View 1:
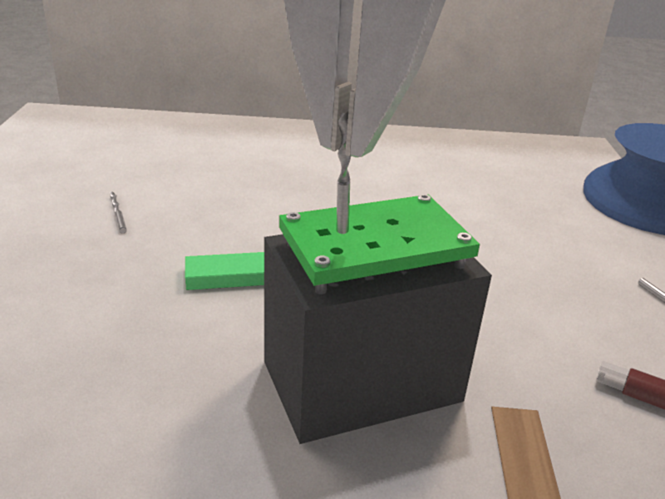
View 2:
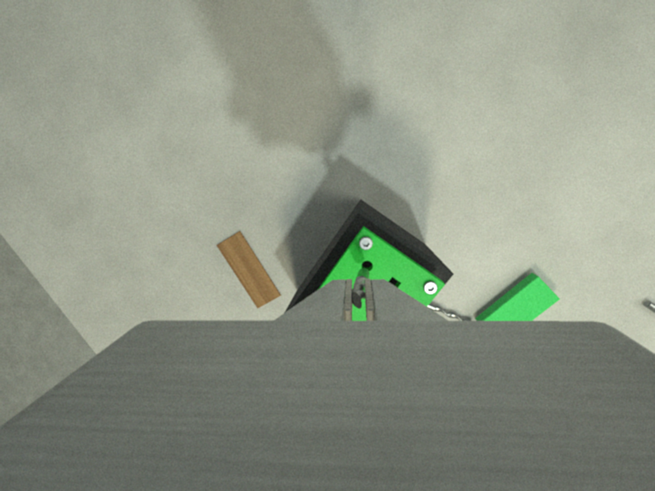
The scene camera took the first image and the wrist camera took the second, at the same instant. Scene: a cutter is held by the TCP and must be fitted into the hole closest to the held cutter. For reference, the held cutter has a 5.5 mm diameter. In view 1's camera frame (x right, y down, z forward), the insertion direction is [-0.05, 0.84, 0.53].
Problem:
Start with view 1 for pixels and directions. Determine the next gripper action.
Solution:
Swing the cutter's back end 2.2° right and 8.4° farther from the camera, pivoting on its leading end. Shift the cutter 2.0 mm left. Then slide it straight in.
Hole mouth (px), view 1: [336, 250]
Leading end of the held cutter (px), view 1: [342, 230]
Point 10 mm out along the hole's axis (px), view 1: [338, 231]
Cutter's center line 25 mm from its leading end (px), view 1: [343, 184]
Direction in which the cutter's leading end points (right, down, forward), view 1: [-0.01, 0.76, 0.65]
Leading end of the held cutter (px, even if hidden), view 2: [363, 273]
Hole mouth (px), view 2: [367, 266]
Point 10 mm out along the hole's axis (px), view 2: [367, 271]
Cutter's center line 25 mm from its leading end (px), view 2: [361, 282]
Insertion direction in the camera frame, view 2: [0.10, -0.20, 0.97]
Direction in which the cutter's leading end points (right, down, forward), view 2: [0.14, -0.06, 0.99]
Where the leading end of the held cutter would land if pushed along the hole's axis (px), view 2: [363, 267]
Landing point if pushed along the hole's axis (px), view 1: [341, 251]
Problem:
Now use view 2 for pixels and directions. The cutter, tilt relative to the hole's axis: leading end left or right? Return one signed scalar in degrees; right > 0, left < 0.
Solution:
2.0
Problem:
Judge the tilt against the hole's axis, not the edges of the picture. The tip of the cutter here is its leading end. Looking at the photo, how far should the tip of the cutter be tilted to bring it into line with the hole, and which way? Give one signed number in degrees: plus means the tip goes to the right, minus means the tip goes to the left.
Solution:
-2.0°
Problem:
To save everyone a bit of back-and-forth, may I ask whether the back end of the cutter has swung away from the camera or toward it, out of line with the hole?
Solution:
Toward
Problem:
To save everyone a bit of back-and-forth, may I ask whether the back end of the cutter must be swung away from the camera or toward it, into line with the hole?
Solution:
Away
